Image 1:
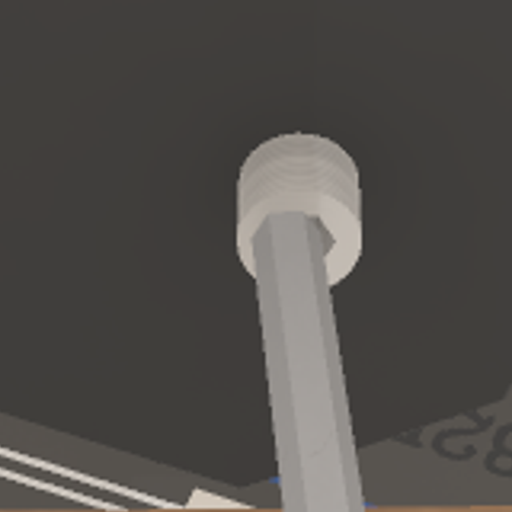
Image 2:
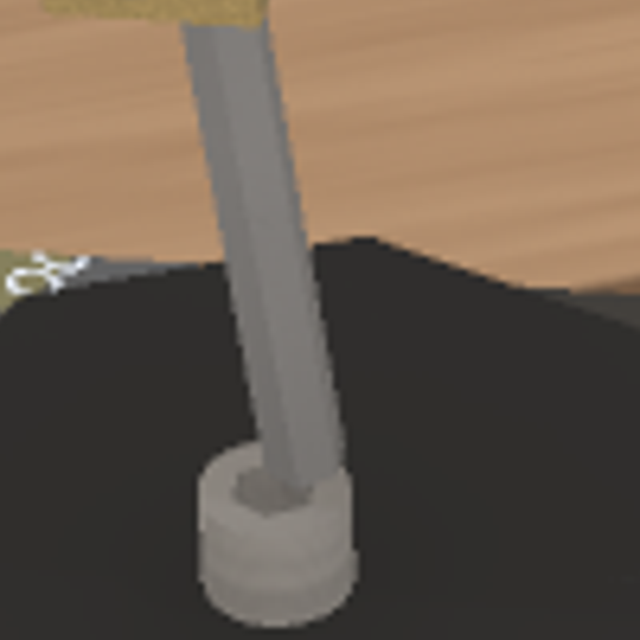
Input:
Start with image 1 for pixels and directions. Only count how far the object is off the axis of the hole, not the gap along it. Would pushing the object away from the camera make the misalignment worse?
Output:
No
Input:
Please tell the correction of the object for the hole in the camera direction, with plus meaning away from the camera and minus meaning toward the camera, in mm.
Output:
+2.1 mm
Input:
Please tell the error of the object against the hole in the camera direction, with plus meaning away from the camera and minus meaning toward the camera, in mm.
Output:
-2.1 mm
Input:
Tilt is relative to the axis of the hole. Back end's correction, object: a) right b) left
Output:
b
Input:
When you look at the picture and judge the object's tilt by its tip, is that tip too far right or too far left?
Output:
The tip is too far left.
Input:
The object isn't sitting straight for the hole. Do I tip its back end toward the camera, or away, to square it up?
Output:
Toward
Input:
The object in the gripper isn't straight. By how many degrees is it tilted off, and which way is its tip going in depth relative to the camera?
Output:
5°, tip toward the camera
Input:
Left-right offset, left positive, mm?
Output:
1.2 mm
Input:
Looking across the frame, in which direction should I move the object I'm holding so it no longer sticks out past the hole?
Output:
To the right.
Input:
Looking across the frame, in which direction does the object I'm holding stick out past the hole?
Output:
To the left.
